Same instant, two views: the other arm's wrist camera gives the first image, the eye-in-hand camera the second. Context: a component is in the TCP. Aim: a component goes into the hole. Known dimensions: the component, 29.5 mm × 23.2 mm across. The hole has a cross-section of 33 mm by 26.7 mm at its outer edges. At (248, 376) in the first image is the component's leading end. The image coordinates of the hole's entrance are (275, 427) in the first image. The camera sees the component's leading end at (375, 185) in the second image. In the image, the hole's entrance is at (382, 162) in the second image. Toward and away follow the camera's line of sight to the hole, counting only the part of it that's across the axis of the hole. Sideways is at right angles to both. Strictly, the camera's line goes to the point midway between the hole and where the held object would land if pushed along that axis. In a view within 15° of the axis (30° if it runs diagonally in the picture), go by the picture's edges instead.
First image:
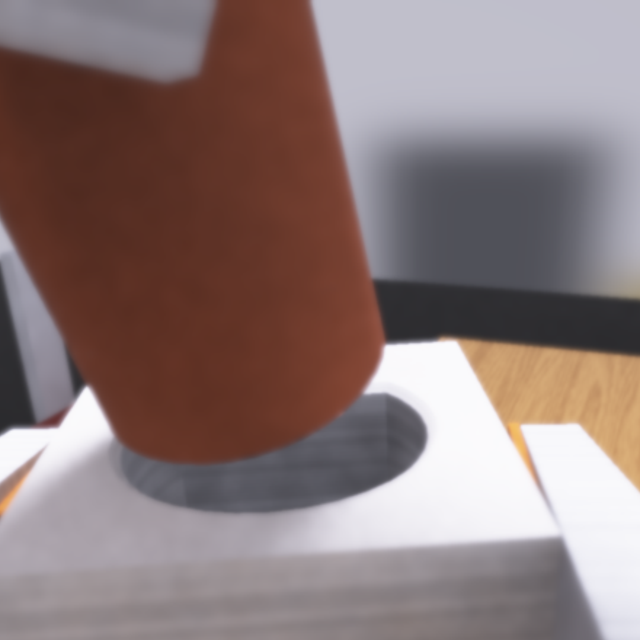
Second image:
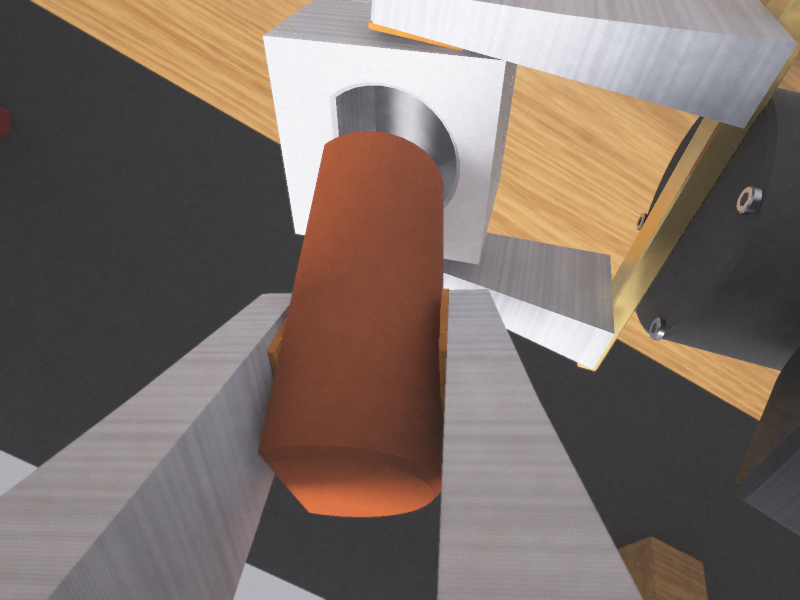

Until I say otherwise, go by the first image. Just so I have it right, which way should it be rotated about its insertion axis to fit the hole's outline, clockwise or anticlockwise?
Clockwise
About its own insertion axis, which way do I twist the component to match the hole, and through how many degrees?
Clockwise, through 4 degrees.
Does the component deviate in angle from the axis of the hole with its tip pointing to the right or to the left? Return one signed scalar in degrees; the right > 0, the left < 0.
+11
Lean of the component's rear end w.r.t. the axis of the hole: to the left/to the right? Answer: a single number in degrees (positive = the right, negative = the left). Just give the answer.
-11
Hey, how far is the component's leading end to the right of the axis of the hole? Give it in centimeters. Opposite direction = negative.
-0.23
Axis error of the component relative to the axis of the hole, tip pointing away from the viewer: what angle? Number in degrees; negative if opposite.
+11
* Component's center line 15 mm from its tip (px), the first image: (201, 245)
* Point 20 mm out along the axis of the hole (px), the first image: (257, 241)
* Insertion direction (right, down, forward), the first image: [0.04, 0.90, 0.44]
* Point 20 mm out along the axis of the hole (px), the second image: (353, 211)
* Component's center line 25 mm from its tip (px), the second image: (364, 275)
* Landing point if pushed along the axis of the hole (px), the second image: (383, 171)
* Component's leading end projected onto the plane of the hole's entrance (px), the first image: (254, 430)
